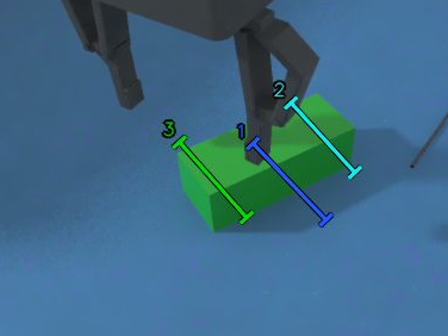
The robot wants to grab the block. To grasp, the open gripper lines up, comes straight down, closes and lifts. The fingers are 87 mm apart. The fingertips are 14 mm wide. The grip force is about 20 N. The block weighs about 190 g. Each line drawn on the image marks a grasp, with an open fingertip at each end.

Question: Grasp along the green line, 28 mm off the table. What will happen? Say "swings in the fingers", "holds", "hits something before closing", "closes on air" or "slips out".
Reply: holds
